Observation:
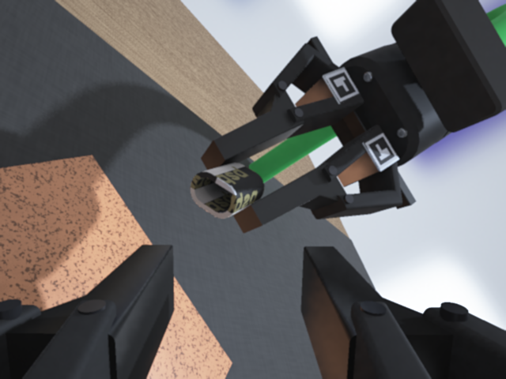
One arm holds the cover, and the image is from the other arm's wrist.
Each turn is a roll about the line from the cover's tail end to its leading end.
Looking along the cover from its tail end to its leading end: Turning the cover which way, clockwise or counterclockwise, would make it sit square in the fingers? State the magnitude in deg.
32 degrees counterclockwise
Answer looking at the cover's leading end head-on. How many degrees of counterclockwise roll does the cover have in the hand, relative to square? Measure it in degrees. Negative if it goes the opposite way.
32
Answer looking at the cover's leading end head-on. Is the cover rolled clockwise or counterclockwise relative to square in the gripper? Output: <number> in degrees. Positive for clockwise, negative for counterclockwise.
-32
